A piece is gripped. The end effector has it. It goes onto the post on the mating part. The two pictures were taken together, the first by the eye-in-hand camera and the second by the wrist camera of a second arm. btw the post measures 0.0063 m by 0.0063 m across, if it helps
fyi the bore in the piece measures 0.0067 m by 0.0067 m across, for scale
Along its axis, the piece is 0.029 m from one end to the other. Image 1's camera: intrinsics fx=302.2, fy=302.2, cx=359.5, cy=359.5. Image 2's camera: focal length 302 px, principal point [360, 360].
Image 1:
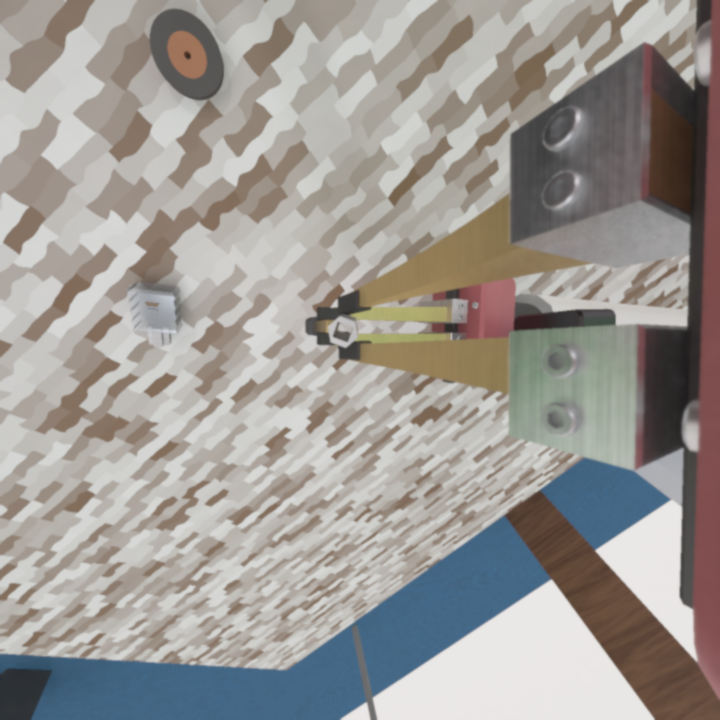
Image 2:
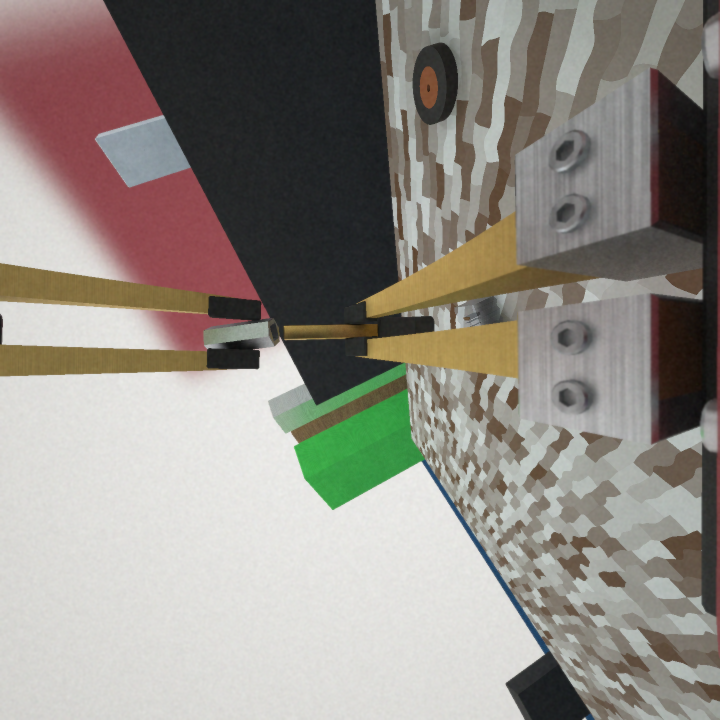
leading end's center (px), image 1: [346, 326]
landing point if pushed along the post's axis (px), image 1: [344, 326]
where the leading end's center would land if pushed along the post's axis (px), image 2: [282, 331]
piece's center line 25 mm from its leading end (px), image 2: [219, 339]
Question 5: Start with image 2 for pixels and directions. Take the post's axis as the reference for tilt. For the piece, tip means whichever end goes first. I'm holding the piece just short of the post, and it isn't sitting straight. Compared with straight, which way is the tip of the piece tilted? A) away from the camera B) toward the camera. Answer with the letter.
B
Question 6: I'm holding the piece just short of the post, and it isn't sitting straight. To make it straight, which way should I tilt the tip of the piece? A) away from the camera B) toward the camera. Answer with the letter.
A
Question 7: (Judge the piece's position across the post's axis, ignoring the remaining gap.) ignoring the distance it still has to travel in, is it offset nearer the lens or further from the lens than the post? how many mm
nearer the lens, 6.1 mm
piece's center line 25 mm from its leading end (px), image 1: [343, 331]
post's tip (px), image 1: [332, 326]
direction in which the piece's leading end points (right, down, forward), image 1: [0.00, -0.19, 0.98]
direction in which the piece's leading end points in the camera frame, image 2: [0.99, -0.12, -0.12]
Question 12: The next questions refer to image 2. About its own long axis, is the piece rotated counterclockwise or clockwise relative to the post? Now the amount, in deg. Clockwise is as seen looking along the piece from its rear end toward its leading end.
clockwise, 19°
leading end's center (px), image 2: [274, 331]
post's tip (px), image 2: [284, 332]
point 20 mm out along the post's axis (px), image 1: [341, 325]
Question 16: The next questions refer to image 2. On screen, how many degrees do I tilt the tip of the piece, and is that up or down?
6°, down
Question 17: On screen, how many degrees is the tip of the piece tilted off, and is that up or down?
6°, up
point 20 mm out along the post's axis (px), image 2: [237, 333]
